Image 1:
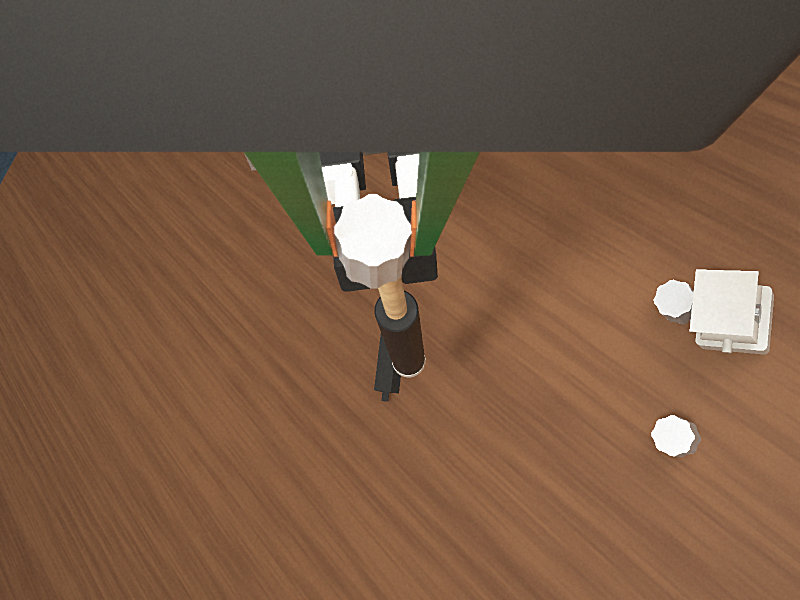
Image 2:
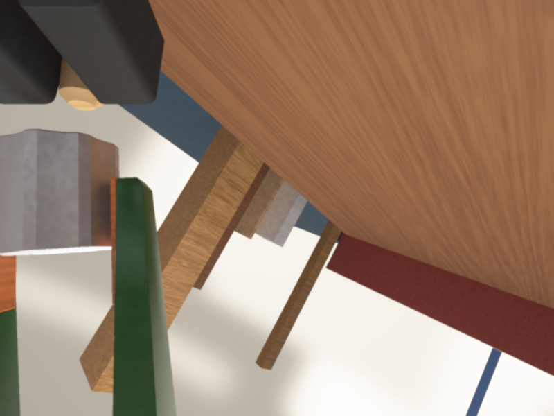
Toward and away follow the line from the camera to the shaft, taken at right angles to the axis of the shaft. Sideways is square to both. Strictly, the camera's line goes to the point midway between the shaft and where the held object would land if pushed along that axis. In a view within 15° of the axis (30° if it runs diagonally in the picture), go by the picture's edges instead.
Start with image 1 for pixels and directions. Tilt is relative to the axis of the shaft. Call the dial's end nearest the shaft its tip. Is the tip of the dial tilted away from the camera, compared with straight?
Yes
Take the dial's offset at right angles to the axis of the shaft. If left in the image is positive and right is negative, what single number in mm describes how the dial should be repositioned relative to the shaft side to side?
-2.4 mm
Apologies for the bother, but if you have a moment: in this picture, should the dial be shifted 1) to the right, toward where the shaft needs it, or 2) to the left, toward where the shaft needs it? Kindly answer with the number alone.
1
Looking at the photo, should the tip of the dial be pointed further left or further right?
It should be pointed further right.
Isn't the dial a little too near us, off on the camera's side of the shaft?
No
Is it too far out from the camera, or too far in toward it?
Too far out from the camera, 0.7 mm.
